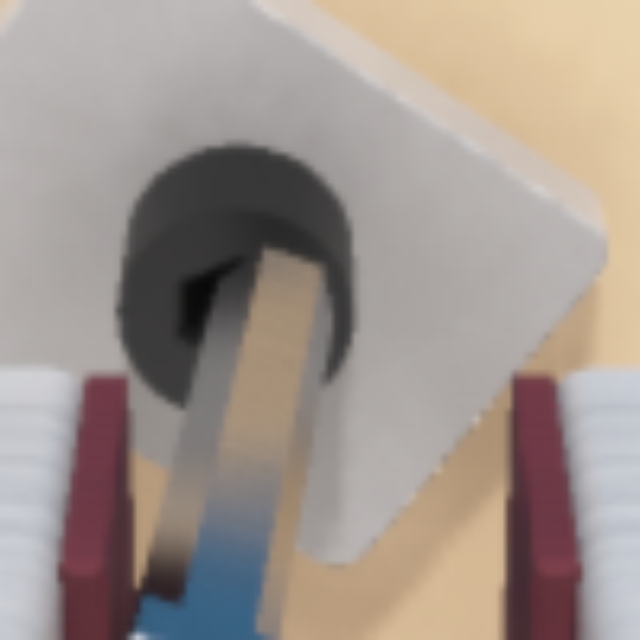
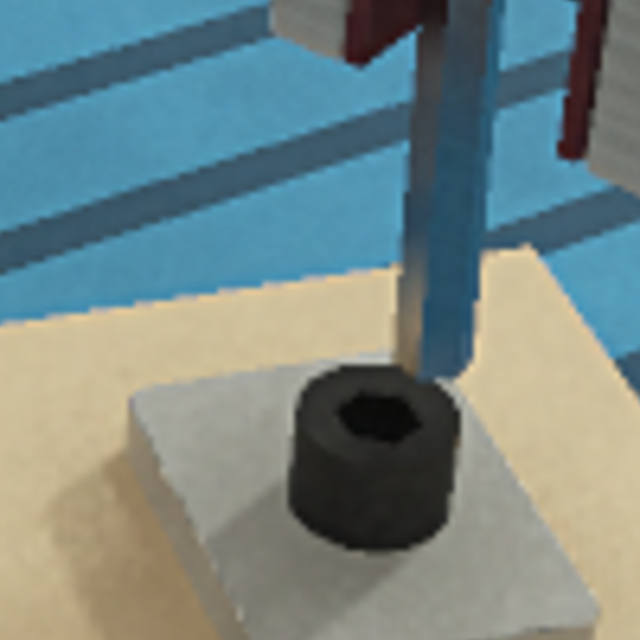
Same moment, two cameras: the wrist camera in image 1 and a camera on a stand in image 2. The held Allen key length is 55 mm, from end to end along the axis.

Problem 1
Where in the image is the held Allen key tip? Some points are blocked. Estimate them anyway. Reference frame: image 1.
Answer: (276, 299)

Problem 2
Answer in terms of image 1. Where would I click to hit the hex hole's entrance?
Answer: (235, 317)

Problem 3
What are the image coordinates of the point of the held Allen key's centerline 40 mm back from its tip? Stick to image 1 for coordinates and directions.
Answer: (214, 589)

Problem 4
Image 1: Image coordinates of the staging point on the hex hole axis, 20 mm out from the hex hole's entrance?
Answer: (228, 461)

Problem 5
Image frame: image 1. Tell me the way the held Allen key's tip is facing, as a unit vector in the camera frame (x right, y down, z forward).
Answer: [0.07, -0.46, 0.88]

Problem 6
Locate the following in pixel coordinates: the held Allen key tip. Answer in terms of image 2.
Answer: (431, 364)

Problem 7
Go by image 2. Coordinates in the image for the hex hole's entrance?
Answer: (379, 414)

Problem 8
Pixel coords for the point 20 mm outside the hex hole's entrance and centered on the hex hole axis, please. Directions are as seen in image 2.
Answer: (399, 248)

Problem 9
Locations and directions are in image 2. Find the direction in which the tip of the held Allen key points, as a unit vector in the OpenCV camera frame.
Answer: [-0.05, 0.90, 0.44]

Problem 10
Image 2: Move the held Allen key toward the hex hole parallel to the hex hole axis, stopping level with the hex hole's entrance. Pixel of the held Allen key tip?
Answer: (426, 406)

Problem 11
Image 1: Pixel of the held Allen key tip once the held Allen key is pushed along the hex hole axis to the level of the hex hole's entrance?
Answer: (277, 264)

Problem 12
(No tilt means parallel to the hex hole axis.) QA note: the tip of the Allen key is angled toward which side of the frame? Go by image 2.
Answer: Right

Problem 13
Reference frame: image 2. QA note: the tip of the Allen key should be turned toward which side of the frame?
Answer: Left

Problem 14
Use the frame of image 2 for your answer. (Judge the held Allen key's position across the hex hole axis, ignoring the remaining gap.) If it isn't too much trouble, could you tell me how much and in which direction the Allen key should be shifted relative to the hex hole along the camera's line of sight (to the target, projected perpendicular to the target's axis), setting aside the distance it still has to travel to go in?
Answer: 2.2 mm toward the camera

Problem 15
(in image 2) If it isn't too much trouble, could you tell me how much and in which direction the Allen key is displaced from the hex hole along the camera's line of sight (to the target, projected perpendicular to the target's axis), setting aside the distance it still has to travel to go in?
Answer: 2.2 mm away from the camera

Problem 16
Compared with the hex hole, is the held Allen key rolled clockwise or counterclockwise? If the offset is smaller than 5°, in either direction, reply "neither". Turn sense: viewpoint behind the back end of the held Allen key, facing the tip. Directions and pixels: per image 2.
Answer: Counterclockwise

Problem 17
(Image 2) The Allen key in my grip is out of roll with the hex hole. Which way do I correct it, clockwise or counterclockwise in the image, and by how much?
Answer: Clockwise, by 16°.

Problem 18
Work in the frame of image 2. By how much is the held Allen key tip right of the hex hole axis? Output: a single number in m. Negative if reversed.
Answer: 0.0045

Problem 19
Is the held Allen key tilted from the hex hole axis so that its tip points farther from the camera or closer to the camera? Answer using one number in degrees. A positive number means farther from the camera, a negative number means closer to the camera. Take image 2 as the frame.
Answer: -5

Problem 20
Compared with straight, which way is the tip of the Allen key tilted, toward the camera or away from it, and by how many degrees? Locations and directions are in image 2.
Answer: Toward the camera, 5°

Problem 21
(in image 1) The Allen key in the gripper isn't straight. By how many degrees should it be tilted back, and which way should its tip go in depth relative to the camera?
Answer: 3°, tip toward the camera

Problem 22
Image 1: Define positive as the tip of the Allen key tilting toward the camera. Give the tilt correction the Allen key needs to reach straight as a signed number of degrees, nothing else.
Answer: 3
